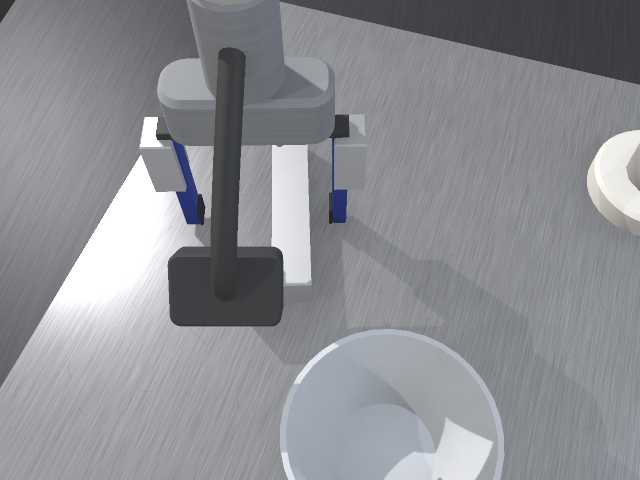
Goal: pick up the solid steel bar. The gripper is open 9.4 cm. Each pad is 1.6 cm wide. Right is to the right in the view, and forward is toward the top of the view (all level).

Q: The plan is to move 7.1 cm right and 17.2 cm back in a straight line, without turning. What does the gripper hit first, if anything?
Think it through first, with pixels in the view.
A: Path of the gripper's tip: [266, 215] to [370, 448]
Height above the table: 0.6 cm to 0.6 cm
After 11.0 cm, a finger hits the bowl at [405, 332].
Answer: The bowl
